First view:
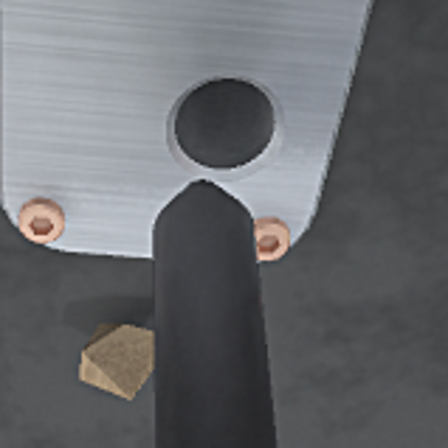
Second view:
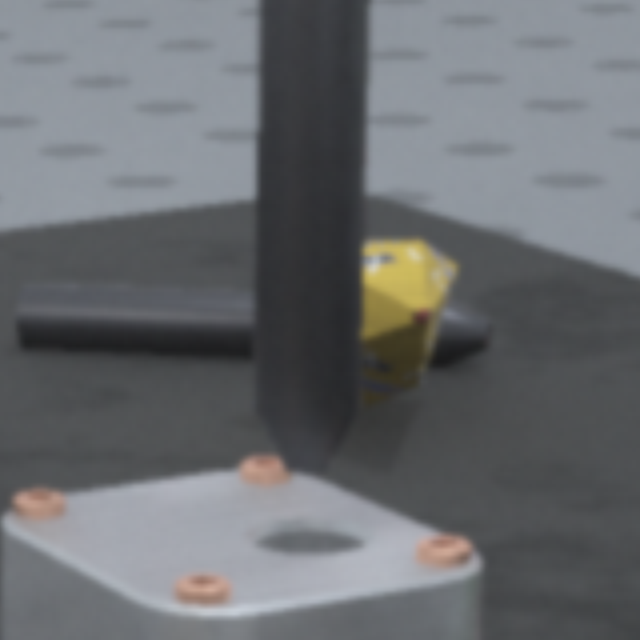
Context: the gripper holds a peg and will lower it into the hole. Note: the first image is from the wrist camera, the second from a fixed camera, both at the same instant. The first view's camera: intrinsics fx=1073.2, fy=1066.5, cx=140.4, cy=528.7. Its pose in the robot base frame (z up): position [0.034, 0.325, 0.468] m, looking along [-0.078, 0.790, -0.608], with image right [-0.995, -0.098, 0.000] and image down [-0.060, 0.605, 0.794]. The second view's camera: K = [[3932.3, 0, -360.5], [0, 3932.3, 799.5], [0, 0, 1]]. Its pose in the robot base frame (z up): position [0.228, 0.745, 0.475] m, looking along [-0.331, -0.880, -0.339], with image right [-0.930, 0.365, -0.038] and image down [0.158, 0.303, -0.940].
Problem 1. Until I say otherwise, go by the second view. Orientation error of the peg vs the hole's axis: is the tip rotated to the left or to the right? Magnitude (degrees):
0 deg
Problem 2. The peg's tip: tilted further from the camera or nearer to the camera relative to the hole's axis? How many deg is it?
0 deg
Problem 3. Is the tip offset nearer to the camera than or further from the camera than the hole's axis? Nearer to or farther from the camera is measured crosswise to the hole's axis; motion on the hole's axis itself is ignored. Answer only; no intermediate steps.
nearer
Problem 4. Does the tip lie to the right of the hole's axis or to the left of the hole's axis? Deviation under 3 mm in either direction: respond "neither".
neither
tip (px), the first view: (201,196)
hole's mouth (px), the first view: (225,130)
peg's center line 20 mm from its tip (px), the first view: (208,315)
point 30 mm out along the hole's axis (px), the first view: (239,302)
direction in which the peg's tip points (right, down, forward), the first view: [0.00, -0.79, 0.61]
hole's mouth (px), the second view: (309,536)
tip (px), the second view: (305,469)
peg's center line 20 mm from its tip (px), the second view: (309,281)
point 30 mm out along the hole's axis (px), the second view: (315,258)
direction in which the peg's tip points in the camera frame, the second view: [0.04, 0.94, 0.34]
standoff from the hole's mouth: 8.5 mm
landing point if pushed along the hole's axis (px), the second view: (304,547)
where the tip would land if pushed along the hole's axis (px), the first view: (199,153)
